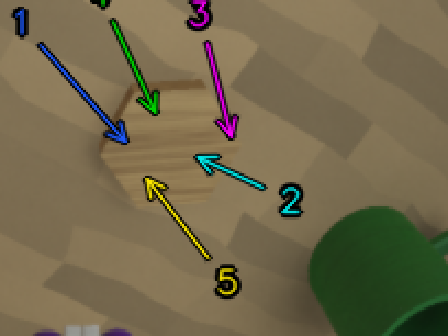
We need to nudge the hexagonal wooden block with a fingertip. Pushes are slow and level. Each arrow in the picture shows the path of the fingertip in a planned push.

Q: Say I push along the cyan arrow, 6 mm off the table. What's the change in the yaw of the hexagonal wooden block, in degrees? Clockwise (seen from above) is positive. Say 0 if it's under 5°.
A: 0

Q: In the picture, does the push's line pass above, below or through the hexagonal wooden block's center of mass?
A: Through it

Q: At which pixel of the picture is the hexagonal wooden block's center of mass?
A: [169, 144]

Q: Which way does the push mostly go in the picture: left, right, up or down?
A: left
